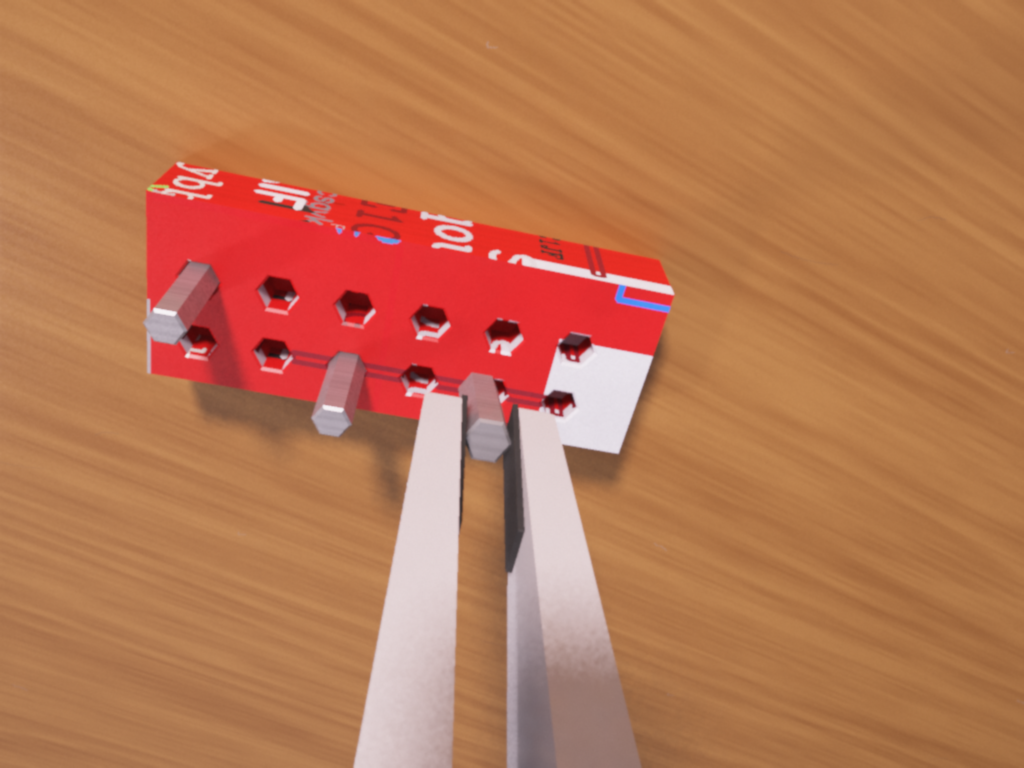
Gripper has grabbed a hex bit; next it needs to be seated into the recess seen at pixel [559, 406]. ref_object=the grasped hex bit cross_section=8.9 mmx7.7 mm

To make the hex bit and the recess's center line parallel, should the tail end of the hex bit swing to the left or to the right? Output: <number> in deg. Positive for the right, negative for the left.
-5

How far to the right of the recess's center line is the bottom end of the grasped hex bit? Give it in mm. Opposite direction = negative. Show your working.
Tip at (478, 390), recess at (559, 406)
Gap along the axis ≈ 22.5 mm
Pushed straight in, it lands at (479, 340)
Its miss has a component of 75.7 px to the left
Scale that way ≈ 4.07 px/mm
Offset = 75.7 / 4.07 = 18.6 mm
=> -18.6

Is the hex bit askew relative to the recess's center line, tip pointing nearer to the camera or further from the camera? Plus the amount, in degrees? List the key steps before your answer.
If it were straight, the hex bit would be seen about 32° from end-on
It's seen about 16° from end-on
Its tail end leans 32 - 16 = 16° nearer to the camera, so its tip points further from the camera
=> further, 16°

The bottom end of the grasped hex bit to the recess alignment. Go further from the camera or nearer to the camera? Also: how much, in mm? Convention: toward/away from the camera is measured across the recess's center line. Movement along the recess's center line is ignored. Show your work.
Tip at (478, 390), recess at (559, 406)
Gap along the axis ≈ 22.5 mm
Pushed straight in, it lands at (479, 340)
Its miss has a component of 69.9 px nearer to the camera
Scale that way ≈ 3.49 px/mm
Offset = 69.9 / 3.49 = 20.0 mm
=> further, 20.0 mm
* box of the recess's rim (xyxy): [542, 391, 576, 420]
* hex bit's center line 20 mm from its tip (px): (483, 417)
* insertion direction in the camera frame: [-0.02, -0.53, 0.85]
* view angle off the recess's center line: 33°
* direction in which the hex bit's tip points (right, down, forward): [-0.08, -0.26, 0.96]
